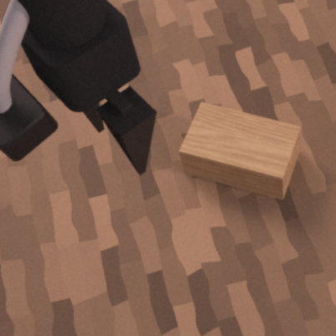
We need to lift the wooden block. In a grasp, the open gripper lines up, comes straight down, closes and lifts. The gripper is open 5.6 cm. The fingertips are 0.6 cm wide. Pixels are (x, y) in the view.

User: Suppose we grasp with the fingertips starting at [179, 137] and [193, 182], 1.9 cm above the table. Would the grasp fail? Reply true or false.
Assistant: true
